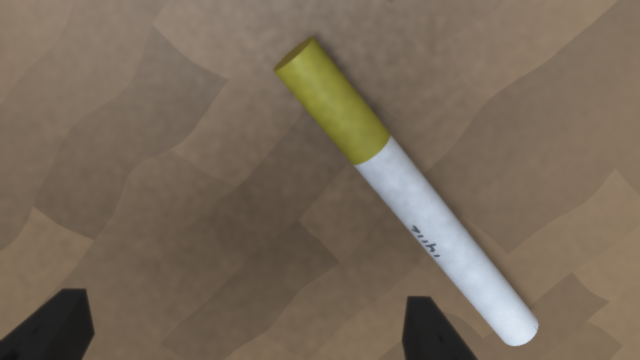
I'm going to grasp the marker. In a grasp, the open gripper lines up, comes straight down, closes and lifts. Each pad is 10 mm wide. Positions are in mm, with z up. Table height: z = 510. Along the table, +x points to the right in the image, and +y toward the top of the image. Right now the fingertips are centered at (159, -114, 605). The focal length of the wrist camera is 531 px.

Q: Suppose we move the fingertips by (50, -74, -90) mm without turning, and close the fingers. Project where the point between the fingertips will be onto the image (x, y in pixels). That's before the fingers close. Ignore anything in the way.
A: (412, 310)

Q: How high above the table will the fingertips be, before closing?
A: 5 mm

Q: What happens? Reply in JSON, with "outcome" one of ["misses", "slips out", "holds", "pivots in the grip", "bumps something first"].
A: {"outcome": "bumps something first"}

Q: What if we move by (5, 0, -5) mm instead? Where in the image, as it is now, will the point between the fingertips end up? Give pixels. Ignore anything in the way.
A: (276, 297)

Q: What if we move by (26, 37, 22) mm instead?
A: (433, 188)

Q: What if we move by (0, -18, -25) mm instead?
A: (264, 306)

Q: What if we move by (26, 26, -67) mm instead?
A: (365, 78)

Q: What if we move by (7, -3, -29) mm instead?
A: (292, 241)

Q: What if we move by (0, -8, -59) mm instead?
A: (273, 199)
